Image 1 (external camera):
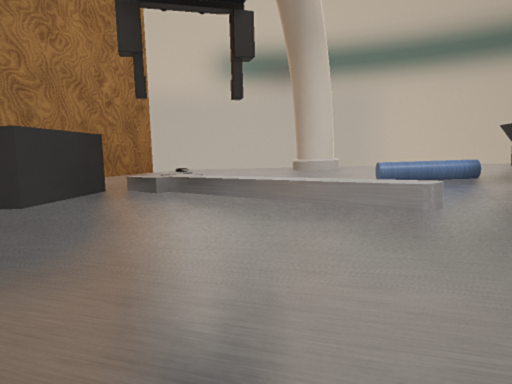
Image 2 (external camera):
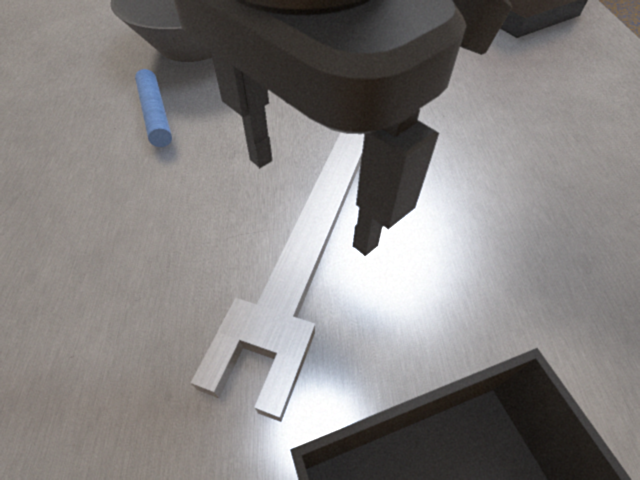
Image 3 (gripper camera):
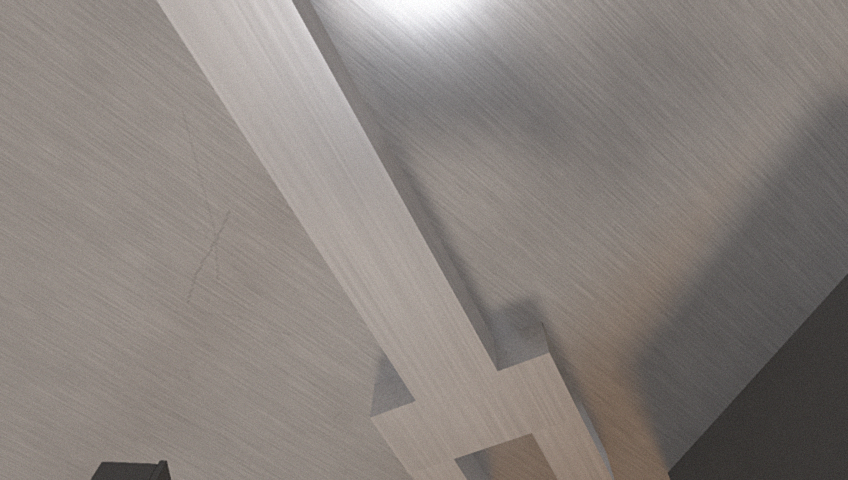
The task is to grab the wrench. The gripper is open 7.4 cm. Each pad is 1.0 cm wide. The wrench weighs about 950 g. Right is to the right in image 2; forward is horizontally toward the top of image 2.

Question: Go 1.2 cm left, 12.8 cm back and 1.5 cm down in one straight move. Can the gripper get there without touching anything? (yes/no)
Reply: yes
